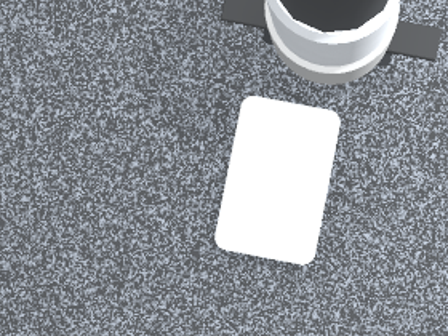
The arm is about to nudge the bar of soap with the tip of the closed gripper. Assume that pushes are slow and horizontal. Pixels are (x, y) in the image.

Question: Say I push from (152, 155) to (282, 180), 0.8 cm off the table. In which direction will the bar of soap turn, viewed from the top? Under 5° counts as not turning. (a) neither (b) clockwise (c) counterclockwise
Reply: a
